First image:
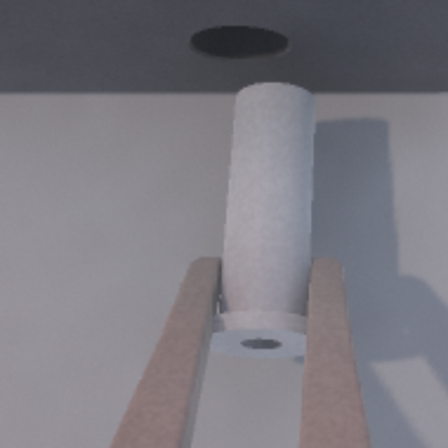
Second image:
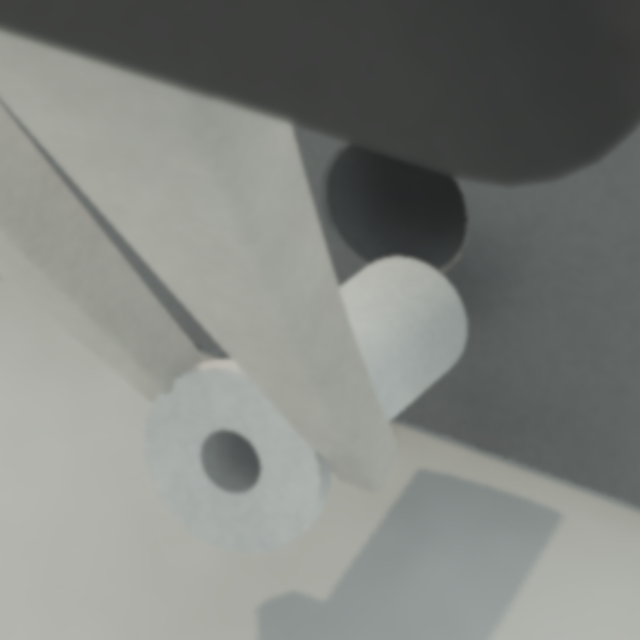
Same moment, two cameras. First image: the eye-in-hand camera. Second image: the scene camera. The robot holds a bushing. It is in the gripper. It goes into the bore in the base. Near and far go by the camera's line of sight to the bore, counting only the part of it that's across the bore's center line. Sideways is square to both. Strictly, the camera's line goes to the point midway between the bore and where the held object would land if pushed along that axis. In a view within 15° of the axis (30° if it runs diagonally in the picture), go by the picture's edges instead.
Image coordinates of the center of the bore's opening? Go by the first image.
[240, 44]
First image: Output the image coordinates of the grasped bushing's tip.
[275, 99]
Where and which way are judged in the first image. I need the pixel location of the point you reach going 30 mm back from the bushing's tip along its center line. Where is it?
[262, 329]
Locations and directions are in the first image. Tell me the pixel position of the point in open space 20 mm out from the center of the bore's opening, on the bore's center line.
[232, 196]
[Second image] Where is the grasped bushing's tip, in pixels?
[406, 319]
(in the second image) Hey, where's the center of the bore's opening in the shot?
[394, 208]
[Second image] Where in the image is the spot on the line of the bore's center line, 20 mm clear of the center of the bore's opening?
[287, 312]
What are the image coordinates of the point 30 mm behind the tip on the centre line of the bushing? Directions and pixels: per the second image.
[240, 453]
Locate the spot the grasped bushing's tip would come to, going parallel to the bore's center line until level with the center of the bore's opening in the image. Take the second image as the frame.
[433, 290]
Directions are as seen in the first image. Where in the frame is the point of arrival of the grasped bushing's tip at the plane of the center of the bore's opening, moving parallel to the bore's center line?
[276, 61]
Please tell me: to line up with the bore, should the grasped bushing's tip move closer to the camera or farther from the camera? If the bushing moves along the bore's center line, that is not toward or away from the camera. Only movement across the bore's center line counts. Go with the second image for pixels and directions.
closer
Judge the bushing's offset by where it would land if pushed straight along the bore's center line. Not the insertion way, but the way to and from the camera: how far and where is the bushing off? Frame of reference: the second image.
3.3 mm too far from the camera
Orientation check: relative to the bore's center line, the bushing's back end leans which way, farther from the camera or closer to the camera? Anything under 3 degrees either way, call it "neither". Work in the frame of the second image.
closer
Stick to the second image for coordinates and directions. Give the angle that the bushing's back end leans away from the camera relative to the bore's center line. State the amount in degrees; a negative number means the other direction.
-5
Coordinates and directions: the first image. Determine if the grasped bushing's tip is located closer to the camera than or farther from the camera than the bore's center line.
farther
